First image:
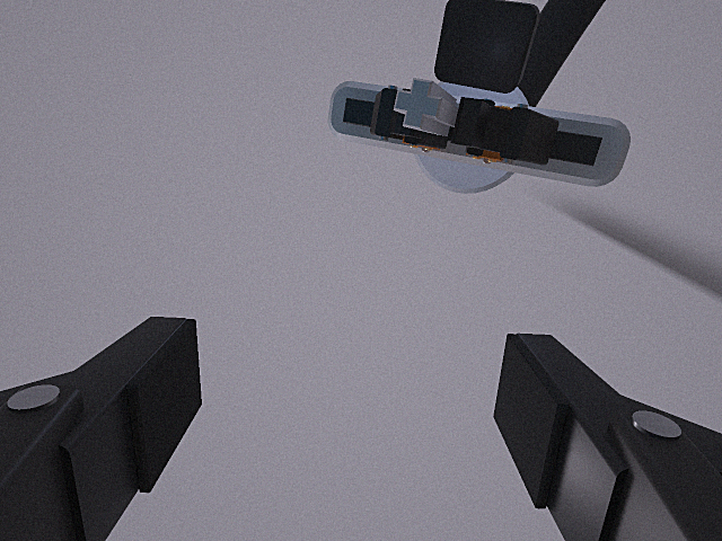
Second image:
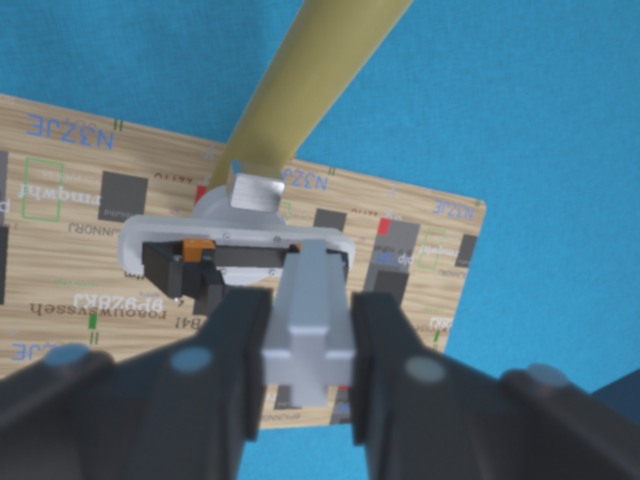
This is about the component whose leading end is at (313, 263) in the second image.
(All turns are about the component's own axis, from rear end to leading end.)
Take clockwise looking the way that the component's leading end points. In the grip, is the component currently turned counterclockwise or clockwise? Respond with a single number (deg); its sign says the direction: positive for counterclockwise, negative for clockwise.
2

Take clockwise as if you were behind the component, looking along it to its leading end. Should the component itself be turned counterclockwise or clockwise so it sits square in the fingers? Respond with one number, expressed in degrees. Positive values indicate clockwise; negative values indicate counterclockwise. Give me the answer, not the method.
2

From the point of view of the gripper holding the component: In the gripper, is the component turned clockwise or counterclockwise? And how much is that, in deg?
2 degrees counterclockwise

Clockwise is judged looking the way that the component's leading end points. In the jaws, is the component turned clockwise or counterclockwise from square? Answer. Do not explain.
Counterclockwise
